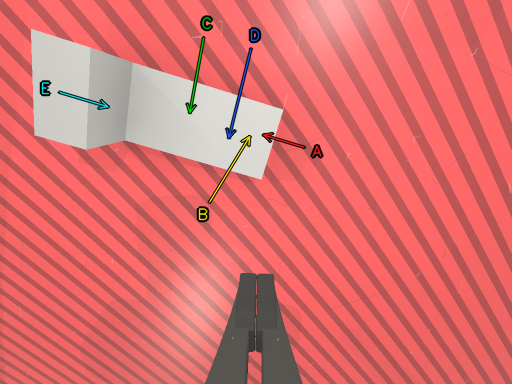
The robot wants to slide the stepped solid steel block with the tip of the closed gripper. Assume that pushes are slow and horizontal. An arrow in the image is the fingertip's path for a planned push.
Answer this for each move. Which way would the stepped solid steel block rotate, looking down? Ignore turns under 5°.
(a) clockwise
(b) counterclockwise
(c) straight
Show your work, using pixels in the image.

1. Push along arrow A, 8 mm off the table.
Center of mass: (161, 113)
Path: (304, 147) to (263, 135)
Looking along the push, its line passes 4 mm right of the center of mass.
That leaves almost no lever to turn it.
Answer: c
